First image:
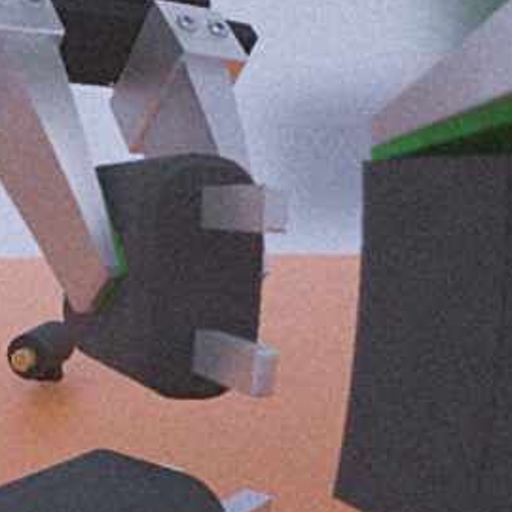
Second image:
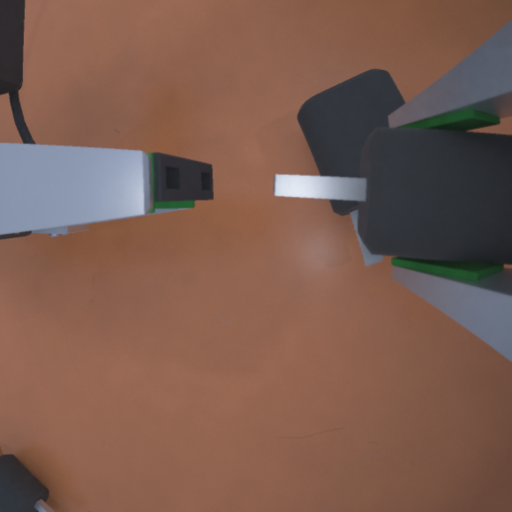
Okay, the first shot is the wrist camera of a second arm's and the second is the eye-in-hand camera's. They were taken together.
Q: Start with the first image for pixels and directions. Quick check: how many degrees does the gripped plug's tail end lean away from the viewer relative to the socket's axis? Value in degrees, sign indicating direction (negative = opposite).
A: 5
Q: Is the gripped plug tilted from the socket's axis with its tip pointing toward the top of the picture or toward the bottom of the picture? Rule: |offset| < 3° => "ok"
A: ok
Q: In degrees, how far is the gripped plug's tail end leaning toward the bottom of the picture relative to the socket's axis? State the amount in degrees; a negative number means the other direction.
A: -1
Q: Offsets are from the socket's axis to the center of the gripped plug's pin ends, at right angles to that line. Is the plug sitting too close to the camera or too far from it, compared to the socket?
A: Too far
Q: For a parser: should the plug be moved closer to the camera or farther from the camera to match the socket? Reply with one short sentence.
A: It should be moved closer to the camera.
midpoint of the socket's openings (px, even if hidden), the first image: (384, 332)
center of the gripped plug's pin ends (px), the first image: (274, 292)
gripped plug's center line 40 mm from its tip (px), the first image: (151, 269)
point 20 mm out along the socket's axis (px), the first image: (276, 309)
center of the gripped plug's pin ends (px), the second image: (283, 186)
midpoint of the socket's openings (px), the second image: (191, 179)
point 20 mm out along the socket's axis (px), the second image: (267, 175)
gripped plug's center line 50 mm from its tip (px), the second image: (487, 198)
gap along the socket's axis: 24.0 mm
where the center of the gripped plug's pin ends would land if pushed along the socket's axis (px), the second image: (189, 190)
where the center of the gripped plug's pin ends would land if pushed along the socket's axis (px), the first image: (401, 316)
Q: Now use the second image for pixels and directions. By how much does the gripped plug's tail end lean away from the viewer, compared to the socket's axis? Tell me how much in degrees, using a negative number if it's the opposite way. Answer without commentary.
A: -1
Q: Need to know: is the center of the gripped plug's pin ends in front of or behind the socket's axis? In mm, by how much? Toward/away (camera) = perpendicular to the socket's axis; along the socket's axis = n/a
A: in front, 1.9 mm
